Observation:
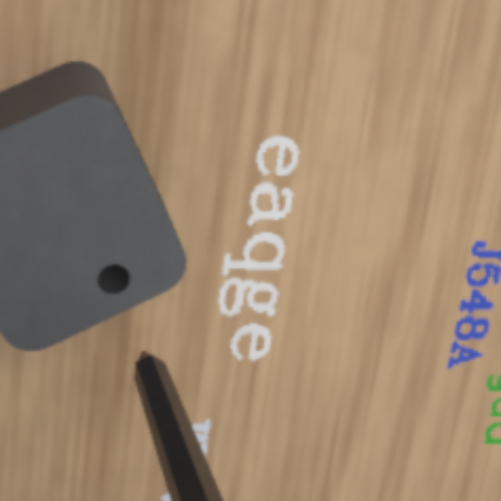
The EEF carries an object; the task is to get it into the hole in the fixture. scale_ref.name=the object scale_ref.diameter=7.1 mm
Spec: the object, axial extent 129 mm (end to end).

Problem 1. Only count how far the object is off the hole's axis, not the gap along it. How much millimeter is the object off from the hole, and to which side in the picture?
2.3 mm to the right
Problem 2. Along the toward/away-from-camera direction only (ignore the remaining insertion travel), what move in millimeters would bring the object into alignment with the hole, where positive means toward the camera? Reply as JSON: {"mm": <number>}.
{"mm": 6.6}
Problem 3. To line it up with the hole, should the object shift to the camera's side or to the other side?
the camera's side
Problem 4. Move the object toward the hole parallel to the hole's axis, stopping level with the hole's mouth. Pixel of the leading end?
(129, 300)
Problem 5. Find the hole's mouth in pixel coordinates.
(113, 279)
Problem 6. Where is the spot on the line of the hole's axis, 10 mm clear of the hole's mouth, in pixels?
(118, 297)
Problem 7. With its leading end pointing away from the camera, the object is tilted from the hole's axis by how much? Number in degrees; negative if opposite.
14
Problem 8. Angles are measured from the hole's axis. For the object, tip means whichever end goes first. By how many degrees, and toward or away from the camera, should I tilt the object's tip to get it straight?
14 degrees, toward the camera.
